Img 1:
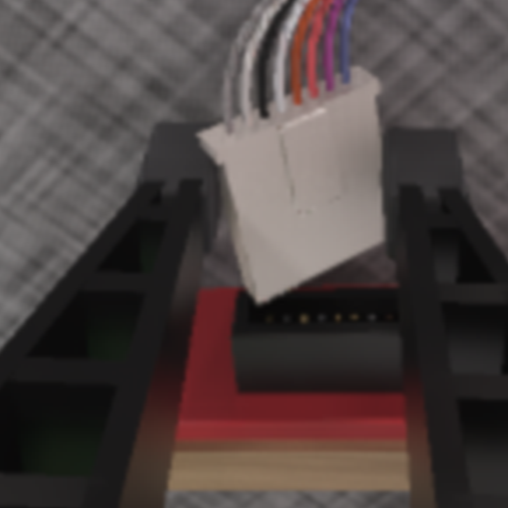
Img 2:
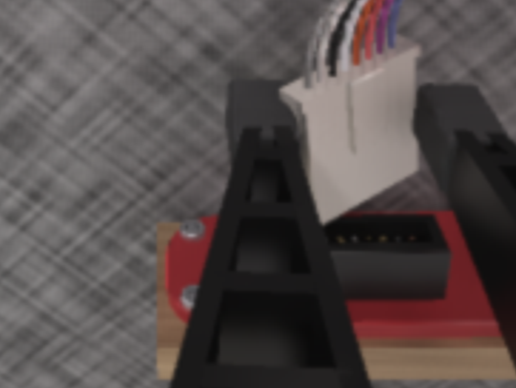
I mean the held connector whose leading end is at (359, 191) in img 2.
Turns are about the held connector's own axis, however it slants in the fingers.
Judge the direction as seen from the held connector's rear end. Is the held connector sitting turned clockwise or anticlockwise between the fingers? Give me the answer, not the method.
Anticlockwise
